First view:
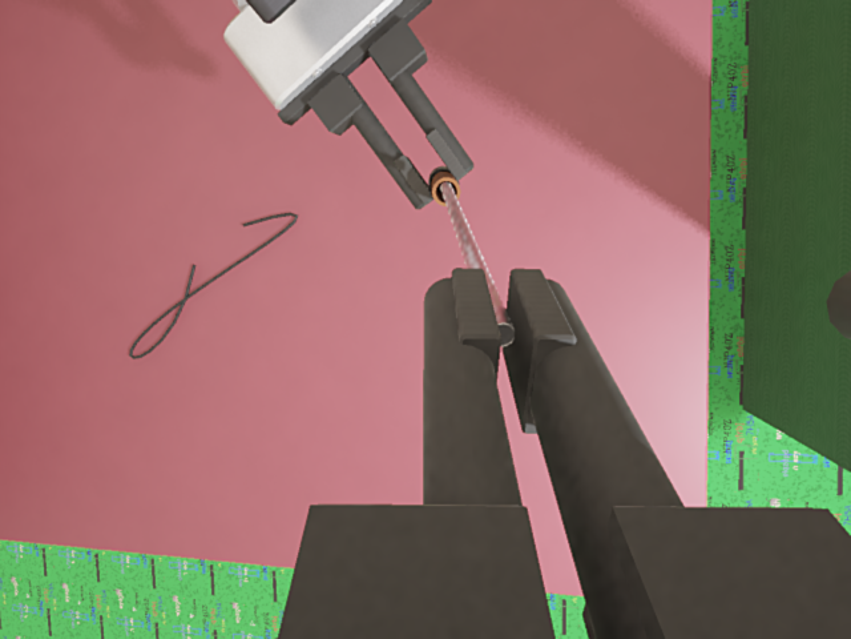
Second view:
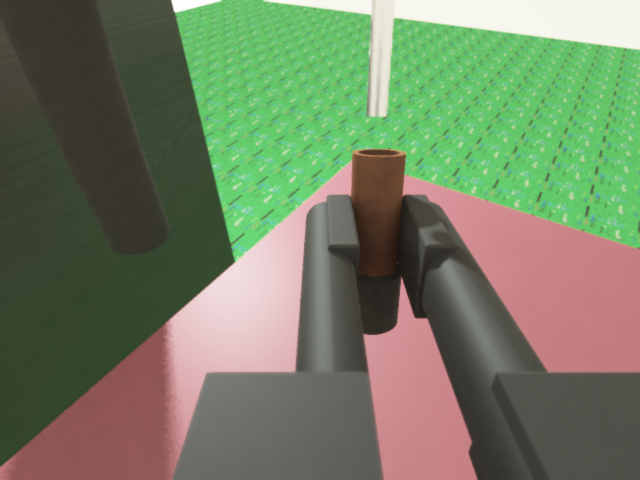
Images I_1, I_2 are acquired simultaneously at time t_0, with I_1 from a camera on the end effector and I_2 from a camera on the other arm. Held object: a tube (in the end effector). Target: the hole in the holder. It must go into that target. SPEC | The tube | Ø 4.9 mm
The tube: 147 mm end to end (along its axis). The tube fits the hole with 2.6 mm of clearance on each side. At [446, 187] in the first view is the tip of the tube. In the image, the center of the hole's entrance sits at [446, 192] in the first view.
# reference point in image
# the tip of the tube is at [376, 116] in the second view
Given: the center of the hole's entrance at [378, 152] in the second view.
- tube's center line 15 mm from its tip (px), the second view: [380, 44]

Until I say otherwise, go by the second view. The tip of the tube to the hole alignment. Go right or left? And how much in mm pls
right, 1.0 mm

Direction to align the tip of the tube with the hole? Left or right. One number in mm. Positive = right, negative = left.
1.0
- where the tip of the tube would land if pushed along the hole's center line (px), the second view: [374, 154]
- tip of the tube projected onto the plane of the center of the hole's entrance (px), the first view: [445, 185]
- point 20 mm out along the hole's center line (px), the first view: [448, 198]
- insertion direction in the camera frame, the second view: [0.00, 0.93, 0.37]

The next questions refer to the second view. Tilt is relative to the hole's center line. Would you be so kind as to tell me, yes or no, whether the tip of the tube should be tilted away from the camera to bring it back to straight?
Yes

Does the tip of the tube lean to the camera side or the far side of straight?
It leans to the camera side, by 4°.

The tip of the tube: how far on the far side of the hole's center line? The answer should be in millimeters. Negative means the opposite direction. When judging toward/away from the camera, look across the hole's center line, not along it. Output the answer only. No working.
-3.0

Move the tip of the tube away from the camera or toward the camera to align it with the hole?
away
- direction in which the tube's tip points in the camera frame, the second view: [-0.01, 0.95, 0.31]
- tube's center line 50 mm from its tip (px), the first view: [455, 213]
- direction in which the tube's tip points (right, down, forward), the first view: [-0.03, -0.42, 0.91]
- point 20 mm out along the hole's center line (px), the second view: [384, 63]
